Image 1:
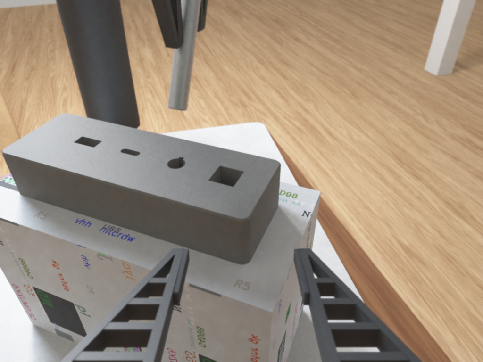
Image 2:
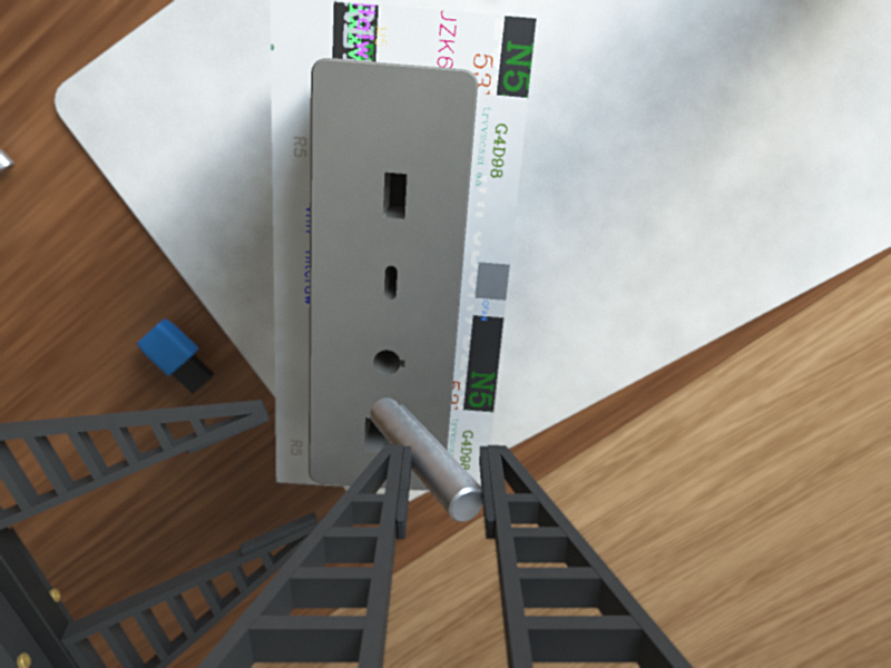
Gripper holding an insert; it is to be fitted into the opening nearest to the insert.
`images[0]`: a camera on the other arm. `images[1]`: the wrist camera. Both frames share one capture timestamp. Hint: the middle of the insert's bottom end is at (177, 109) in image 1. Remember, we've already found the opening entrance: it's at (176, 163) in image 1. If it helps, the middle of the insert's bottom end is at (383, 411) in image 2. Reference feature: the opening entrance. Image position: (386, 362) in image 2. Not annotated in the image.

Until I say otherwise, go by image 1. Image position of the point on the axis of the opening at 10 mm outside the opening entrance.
(174, 146)

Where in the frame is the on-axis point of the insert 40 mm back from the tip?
(188, 14)

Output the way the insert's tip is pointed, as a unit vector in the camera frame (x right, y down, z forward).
[-0.15, 0.96, 0.22]

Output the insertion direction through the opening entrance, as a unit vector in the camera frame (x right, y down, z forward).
[0.01, 0.79, 0.61]

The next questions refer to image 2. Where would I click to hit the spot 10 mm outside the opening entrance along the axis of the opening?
(384, 374)

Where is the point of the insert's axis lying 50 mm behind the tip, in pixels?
(467, 505)

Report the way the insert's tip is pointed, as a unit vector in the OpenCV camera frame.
[-0.44, -0.32, 0.84]

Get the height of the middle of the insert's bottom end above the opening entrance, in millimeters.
29.0 mm

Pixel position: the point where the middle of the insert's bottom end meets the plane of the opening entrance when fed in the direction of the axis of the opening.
(391, 371)

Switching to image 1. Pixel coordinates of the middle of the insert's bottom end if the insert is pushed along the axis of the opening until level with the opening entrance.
(183, 163)

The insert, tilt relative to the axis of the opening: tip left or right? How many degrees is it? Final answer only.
left, 14 degrees

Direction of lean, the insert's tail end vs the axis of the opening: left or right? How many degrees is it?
right, 14 degrees

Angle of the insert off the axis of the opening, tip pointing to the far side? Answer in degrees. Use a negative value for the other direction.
-23

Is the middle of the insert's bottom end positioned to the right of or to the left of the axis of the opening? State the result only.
right

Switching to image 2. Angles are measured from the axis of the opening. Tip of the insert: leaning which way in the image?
Left

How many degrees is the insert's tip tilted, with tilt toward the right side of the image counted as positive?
-26°
